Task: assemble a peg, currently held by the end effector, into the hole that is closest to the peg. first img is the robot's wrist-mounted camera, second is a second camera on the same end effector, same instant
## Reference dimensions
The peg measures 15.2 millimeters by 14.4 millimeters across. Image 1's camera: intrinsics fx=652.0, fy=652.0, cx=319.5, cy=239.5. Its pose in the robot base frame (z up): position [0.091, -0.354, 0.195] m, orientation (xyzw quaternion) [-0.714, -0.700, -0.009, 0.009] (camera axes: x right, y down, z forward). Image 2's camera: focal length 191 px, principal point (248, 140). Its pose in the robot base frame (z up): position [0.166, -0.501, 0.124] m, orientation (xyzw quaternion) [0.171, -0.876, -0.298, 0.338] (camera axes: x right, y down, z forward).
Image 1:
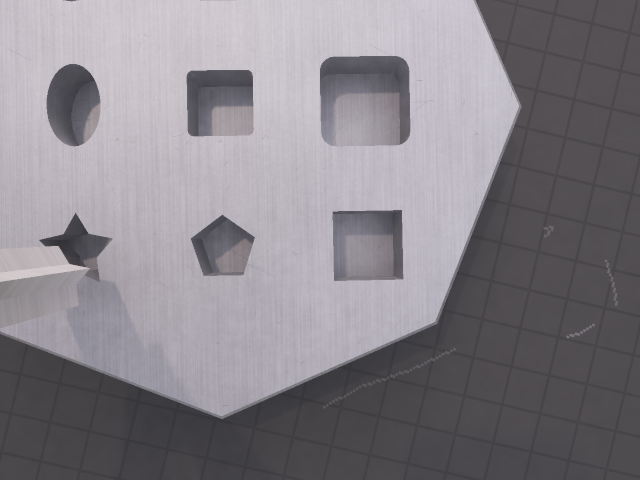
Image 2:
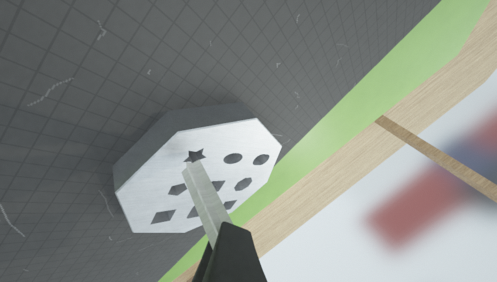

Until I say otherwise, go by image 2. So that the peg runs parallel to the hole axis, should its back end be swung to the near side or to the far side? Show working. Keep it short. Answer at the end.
If it were straight, the peg would be seen about 52° from end-on
It's seen about 49° from end-on
Its back end leans 52 - 49 = 3° to the near side, so its tip points to the far side
Answer: Far side

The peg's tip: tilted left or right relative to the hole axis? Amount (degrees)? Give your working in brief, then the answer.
Tip at (192, 166)
30 mm back along its center line: (207, 200)
If it were straight, that would be at (207, 202)
The difference has a component of 1.0 px right
At about 1.73 px/mm, that's 1.0 / 1.73 = 0.6 mm
Its back end leans asin(0.6 / 30) = 1° that way, so its tip points left
Answer: Left, 1°

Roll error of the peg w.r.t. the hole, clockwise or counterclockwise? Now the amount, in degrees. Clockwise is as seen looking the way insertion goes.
0°

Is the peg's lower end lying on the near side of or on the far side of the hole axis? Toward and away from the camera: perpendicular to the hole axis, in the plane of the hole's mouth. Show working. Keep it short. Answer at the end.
Image 2: tip at (192, 166), hole at (195, 156)
Image 1: tip at (60, 278), hole at (76, 251)
Let g be the gap along the axis, d the offset away from image 2's camera, and s the offset to the right in image 2
s ≈ -5.0 mm
In image 2 it looks 5.3 mm out along the axis: 0.76 g + 0.65 d + 0.01 s = 5.3
In image 1 it looks 3.9 mm out along the axis: 0.33 g - 0.76 d + 0.57 s = 3.9
Solving: g = 10.7 mm, d = -4.2 mm
Answer: Near side

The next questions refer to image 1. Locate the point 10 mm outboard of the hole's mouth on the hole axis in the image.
(62, 251)

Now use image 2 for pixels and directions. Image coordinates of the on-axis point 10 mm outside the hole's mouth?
(199, 166)

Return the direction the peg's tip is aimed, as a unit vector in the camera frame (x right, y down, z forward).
[-0.50, -0.60, 0.62]

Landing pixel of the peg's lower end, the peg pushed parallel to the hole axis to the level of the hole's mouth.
(187, 156)

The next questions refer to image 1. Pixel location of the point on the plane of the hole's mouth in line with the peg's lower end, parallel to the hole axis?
(75, 276)
